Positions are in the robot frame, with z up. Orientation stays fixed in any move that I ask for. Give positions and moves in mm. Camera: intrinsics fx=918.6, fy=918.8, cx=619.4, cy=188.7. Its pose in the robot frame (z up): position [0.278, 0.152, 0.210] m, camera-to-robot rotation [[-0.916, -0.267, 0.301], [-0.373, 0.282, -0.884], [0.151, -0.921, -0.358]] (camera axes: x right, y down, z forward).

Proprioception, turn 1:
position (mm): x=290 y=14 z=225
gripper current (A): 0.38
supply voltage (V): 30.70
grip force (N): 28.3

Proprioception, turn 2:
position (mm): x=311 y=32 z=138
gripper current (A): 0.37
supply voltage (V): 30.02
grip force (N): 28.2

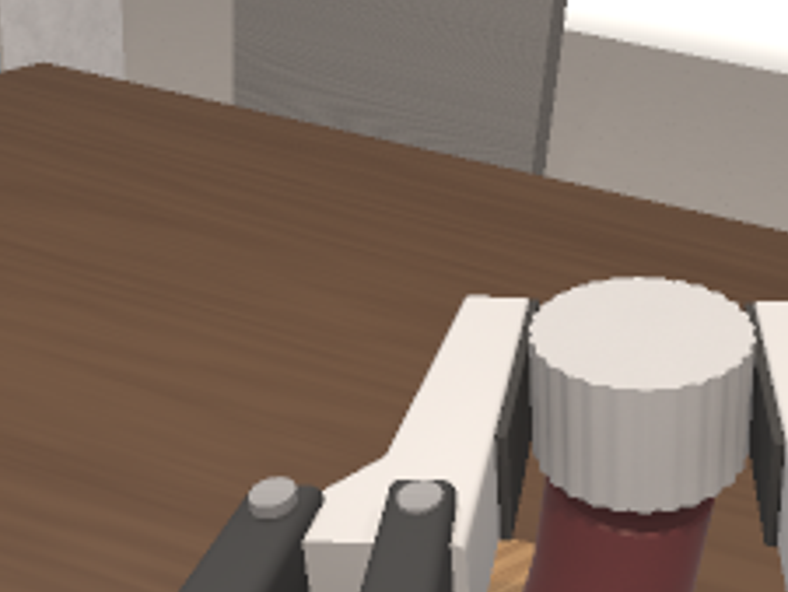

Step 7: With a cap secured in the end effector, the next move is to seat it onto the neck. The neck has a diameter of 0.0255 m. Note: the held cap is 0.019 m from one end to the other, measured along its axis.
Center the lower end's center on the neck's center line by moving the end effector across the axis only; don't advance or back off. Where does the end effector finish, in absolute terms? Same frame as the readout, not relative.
x=311 y=32 z=138
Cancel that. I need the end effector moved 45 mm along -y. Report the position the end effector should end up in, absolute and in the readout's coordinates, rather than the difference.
x=311 y=-13 z=138
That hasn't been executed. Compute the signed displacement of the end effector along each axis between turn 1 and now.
x=21 y=18 z=-87
